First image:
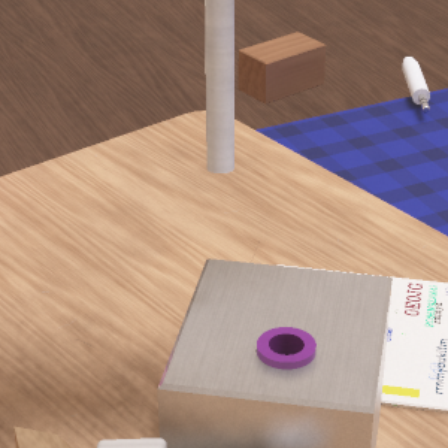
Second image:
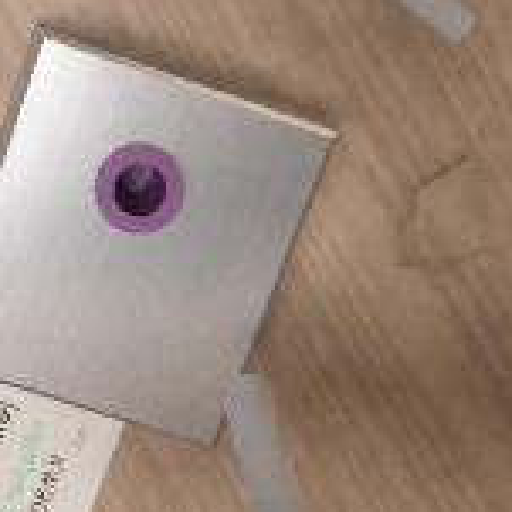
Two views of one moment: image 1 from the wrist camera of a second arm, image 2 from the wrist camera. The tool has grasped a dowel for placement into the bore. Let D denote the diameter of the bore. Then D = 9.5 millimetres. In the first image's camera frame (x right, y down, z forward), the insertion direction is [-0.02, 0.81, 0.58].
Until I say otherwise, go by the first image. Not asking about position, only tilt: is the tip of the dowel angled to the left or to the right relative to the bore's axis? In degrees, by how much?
0°
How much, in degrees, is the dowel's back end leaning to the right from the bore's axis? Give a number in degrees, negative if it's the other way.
0
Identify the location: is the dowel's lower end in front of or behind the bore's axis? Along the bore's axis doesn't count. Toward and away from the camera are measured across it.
Behind
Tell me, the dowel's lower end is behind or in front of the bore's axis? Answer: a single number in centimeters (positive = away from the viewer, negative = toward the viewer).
2.34
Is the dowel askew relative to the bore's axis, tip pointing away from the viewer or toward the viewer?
Toward
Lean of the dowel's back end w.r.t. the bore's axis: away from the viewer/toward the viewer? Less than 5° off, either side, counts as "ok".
Away
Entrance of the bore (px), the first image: (286, 344)
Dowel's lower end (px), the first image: (220, 168)
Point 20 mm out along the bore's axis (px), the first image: (288, 281)
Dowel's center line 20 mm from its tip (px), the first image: (220, 94)
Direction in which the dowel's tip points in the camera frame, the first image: [-0.02, 0.88, 0.47]
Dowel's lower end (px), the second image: (245, 394)
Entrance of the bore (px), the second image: (139, 190)
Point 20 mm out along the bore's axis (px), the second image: (149, 208)
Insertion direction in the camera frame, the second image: [-0.02, -0.30, 0.95]
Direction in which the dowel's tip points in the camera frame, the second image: [0.00, -0.42, 0.91]
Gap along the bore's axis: 3.95 cm
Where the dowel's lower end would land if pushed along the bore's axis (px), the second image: (213, 333)
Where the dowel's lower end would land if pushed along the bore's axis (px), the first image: (221, 293)
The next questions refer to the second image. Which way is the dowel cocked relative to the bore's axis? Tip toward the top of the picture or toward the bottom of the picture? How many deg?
8° up
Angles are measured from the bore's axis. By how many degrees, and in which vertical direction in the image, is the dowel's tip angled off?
8° up
